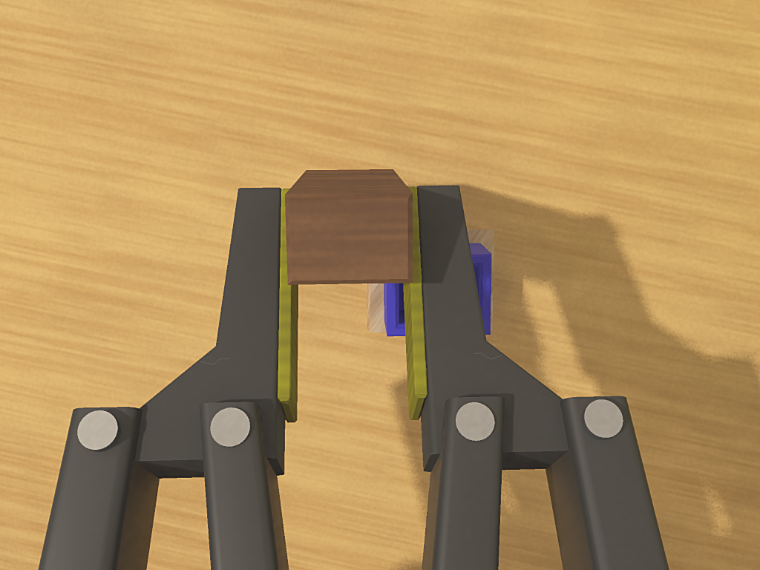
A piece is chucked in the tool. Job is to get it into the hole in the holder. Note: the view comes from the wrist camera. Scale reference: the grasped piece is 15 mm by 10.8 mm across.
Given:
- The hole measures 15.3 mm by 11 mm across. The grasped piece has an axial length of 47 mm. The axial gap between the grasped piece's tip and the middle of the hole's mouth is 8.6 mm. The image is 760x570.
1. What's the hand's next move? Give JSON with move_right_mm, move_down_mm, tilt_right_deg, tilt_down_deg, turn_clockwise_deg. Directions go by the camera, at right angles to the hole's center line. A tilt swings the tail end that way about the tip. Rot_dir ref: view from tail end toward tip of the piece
{"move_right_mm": 16.7, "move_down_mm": 19.0, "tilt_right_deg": 0, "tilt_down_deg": 0, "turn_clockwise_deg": 0}

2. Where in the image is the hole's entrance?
[439, 295]

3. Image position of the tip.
[350, 200]

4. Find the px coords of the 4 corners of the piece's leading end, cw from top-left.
[309, 173], [389, 172], [389, 227], [311, 228]

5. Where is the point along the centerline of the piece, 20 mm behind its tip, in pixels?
[350, 213]

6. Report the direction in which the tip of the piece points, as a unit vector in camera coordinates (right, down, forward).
[-0.03, -0.20, 0.98]

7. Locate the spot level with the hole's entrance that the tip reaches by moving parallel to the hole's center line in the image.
[350, 196]
